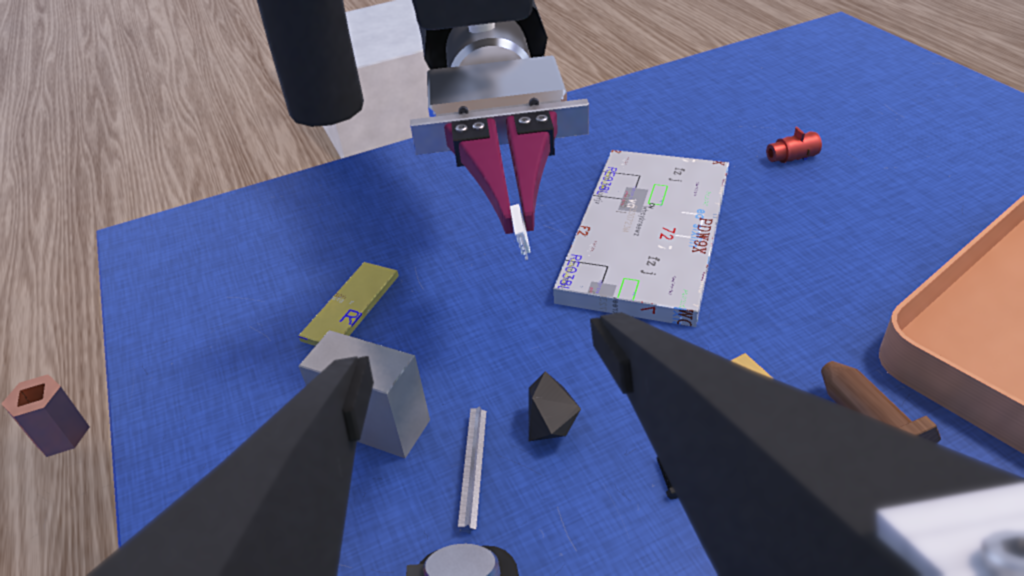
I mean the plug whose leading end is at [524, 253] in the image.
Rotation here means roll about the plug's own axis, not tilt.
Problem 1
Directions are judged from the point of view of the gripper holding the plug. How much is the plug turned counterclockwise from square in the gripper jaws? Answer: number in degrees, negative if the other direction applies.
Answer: -10.0

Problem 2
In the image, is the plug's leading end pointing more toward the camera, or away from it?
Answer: Toward
